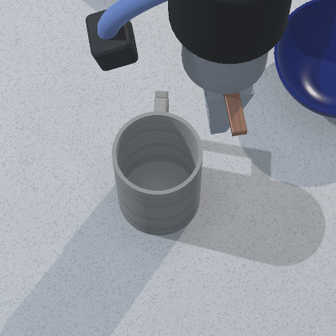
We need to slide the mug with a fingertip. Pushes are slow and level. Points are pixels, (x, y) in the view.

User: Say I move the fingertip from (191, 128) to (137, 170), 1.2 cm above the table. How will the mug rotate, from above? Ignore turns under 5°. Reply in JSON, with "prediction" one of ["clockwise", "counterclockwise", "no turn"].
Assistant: {"prediction": "counterclockwise"}
